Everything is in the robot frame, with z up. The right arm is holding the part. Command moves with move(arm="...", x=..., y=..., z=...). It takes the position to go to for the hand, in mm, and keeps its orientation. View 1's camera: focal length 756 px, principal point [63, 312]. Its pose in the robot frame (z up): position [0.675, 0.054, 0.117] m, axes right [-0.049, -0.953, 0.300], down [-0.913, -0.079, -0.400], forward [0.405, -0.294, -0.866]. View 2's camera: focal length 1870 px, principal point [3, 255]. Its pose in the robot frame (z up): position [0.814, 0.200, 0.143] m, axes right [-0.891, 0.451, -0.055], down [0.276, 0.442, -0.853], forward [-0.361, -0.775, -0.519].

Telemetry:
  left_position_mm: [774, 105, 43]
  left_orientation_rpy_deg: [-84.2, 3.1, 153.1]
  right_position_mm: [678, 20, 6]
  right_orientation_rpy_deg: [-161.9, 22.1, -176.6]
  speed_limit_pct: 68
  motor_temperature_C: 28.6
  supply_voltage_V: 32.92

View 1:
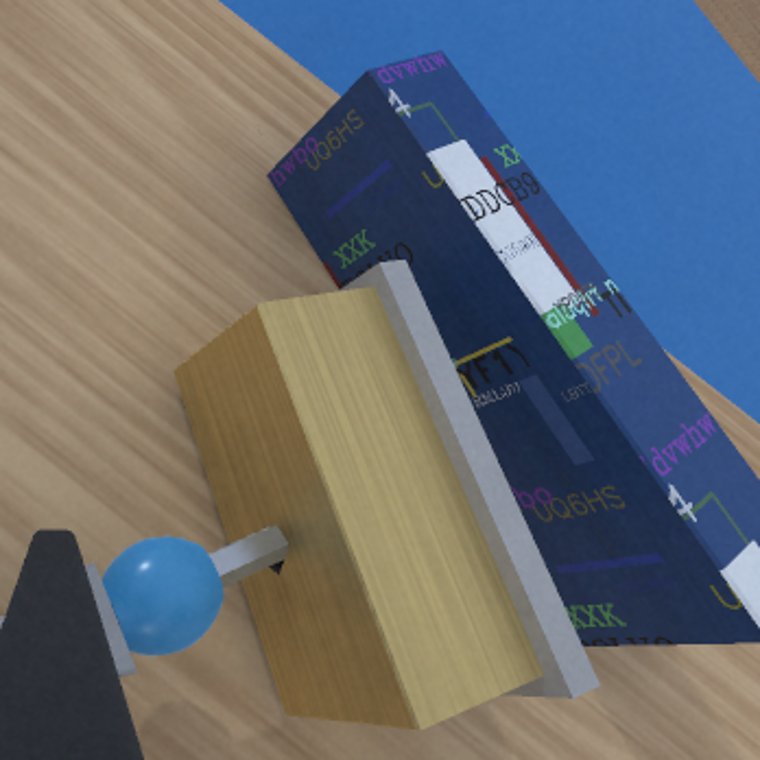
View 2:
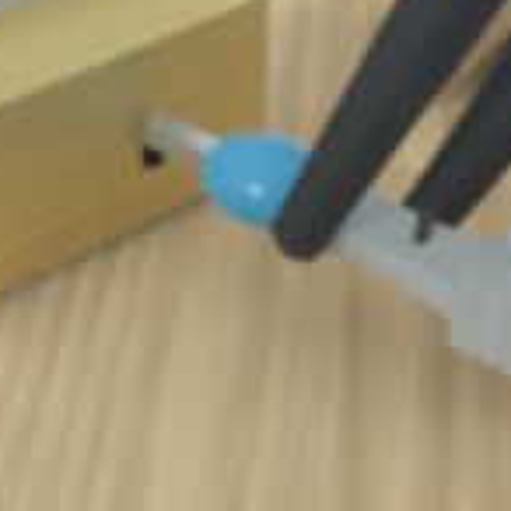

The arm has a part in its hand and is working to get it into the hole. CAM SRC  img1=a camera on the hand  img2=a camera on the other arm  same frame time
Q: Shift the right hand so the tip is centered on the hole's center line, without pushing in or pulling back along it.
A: move(arm="right", x=677, y=20, z=1)

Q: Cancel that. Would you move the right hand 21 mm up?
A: move(arm="right", x=678, y=20, z=27)
